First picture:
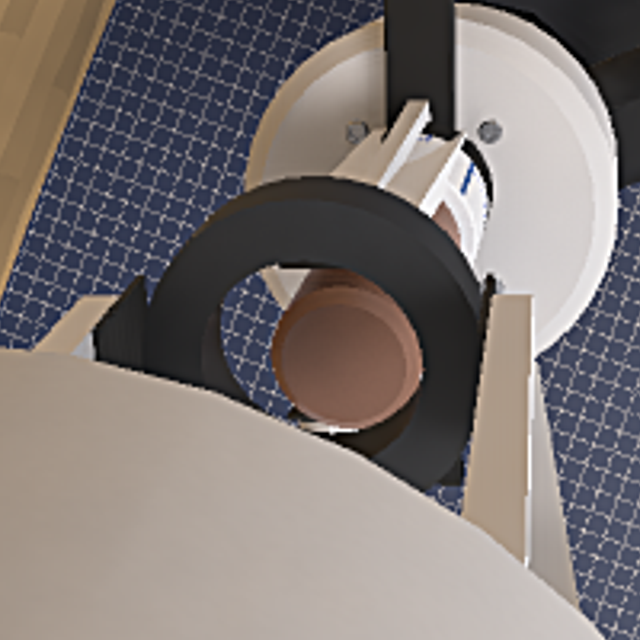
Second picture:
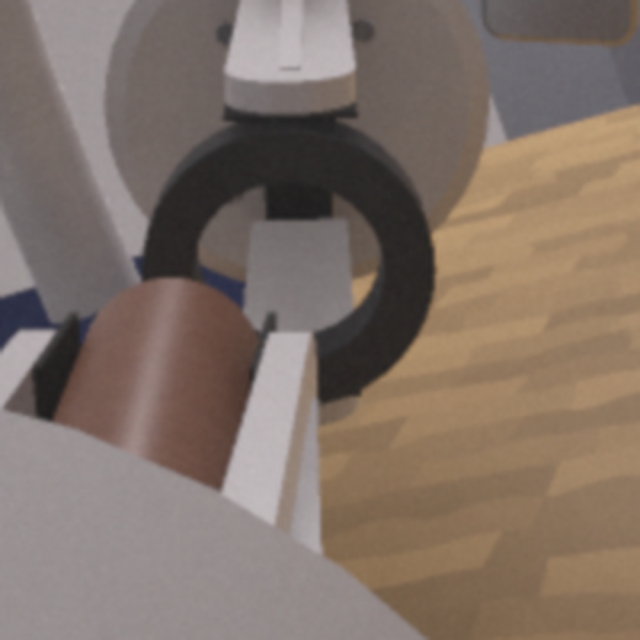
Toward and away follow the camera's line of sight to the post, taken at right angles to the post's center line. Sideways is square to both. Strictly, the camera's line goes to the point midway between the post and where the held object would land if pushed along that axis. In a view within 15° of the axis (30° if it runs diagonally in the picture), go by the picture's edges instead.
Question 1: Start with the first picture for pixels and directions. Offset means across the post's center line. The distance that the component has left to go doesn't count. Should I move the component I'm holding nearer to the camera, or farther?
I should move it farther.
